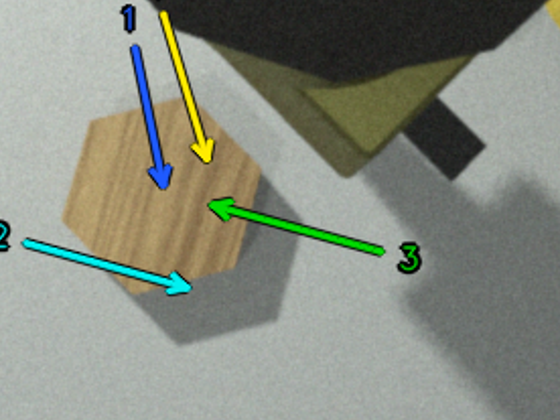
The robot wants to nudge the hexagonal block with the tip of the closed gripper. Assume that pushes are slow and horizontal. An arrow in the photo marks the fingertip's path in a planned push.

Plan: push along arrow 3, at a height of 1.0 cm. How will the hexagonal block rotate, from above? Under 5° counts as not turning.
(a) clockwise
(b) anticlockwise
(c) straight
c
